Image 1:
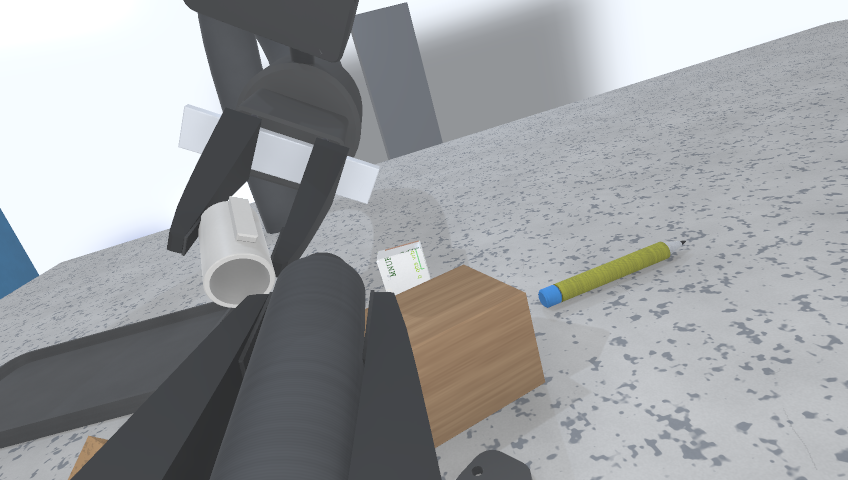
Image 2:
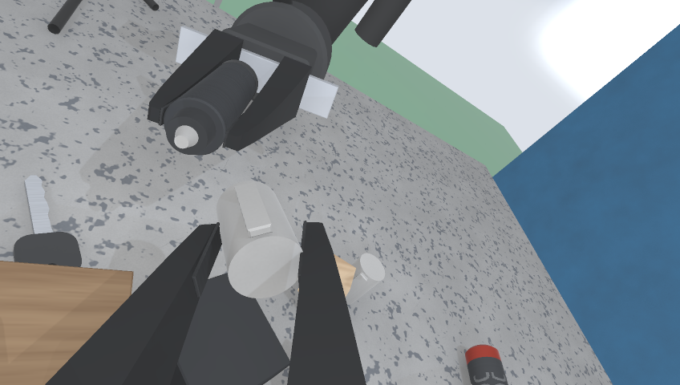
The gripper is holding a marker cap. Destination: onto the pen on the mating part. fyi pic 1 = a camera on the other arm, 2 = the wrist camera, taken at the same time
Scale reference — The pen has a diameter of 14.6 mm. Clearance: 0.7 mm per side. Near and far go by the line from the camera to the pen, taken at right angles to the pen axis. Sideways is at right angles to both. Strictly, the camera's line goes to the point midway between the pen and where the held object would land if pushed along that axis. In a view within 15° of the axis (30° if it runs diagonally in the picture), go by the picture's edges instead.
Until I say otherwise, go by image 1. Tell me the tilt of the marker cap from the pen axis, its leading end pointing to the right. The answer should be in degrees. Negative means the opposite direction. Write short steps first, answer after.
Leading end at (240, 282)
30 mm back along its center line: (230, 227)
If it were straight, that would be at (262, 233)
The difference has a component of 32.3 px to the left
At about 3.18 px/mm, that's 32.3 / 3.18 = 10.2 mm
Its rear end leans asin(10.2 / 30) = 20° that way, so its leading end points to the right
Final answer: 20
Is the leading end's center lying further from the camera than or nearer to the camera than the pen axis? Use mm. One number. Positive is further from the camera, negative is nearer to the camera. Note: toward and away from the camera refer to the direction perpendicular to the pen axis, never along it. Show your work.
Image 1: leading end at (240, 282), pen at (325, 264)
Image 2: leading end at (247, 207), pen at (181, 142)
Let g be the gap along the axis, d the offset away from image 1's camera, and s the offset to the right in image 1
s ≈ -19.6 mm
In image 1 it looks -8.4 mm out along the axis: 0.52 g - 0.85 d - 0.13 s = -8.4
In image 2 it looks 2.9 mm out along the axis: 0.5 g + 0.57 d + 0.65 s = 2.9
Solving: g = 9.8 mm, d = 18.9 mm
Final answer: 18.9
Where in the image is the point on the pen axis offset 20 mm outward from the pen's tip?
(331, 230)
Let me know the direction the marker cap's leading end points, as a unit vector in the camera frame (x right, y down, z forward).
[0.41, 0.53, -0.74]
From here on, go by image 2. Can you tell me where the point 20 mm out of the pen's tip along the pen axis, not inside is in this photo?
(155, 170)
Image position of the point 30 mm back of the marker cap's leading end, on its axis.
(267, 266)
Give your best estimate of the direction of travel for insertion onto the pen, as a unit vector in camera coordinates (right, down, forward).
[-0.03, -0.49, 0.87]
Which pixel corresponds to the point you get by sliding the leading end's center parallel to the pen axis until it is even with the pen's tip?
(253, 192)
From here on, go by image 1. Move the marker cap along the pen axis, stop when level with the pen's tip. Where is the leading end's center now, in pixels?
(231, 302)
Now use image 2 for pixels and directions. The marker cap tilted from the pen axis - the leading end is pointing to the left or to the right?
Left
